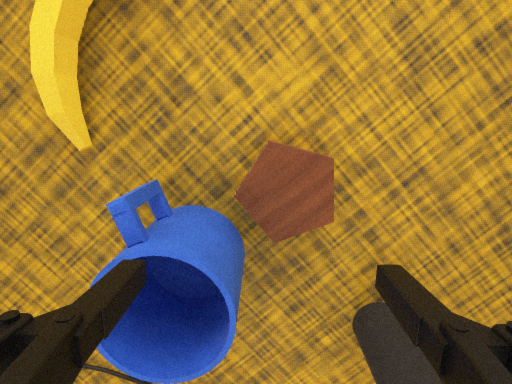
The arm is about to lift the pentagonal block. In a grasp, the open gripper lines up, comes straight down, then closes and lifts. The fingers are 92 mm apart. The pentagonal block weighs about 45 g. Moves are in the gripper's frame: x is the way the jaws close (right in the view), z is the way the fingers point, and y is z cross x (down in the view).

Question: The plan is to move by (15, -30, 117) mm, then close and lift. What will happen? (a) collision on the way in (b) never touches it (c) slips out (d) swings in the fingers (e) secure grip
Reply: e

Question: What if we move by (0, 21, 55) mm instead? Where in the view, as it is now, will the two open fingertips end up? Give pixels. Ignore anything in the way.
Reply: (182, 260) and (338, 263)

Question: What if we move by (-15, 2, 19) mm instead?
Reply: (129, 254) and (328, 258)

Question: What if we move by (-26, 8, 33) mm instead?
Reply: (120, 254) and (299, 258)

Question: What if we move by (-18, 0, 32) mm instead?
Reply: (133, 240) and (316, 243)

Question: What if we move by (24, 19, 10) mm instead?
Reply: (210, 300) and (419, 305)

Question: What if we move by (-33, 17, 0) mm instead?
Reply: (71, 306) and (292, 311)

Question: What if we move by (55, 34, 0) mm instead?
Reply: (280, 346) and (500, 351)
